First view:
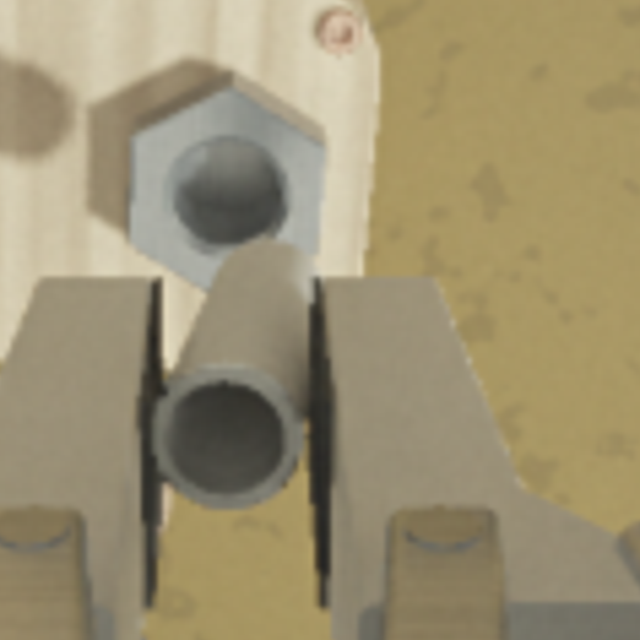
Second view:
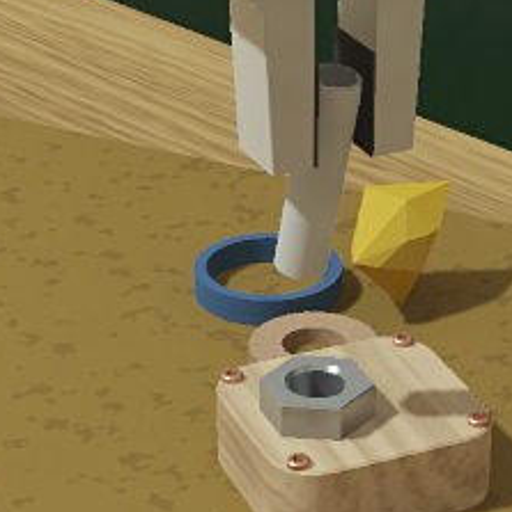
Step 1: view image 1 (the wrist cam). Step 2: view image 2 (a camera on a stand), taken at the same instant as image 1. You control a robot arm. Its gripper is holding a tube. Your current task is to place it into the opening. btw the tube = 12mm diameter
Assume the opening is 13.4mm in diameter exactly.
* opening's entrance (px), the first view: [226, 198]
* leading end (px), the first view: [268, 296]
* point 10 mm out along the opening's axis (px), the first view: [226, 226]
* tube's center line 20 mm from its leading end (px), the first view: [254, 343]
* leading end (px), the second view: [300, 265]
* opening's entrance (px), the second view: [317, 380]
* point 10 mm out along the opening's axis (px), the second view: [317, 343]
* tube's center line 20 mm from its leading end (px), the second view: [314, 191]
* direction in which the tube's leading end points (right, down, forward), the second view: [-0.19, 0.83, 0.52]
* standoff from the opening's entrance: 31.7 mm
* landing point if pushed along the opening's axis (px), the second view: [300, 385]
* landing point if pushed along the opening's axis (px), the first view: [264, 196]
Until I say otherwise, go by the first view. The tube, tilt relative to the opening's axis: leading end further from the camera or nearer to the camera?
further
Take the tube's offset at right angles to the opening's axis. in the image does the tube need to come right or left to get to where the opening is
left
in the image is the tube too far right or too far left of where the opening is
too far right
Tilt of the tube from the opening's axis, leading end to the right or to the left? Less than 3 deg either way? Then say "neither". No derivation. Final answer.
right
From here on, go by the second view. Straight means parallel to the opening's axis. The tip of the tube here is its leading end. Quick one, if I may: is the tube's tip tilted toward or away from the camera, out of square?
Away
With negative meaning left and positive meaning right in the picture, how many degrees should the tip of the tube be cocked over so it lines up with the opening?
9°
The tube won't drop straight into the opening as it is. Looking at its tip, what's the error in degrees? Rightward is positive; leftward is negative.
-9°
